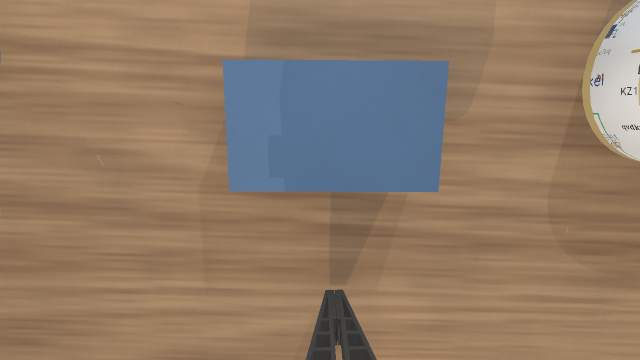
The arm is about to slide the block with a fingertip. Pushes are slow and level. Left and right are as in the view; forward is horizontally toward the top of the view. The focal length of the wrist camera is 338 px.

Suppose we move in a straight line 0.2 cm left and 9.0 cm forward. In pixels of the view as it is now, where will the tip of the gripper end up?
(331, 129)

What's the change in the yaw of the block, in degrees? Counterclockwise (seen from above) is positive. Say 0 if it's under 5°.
0
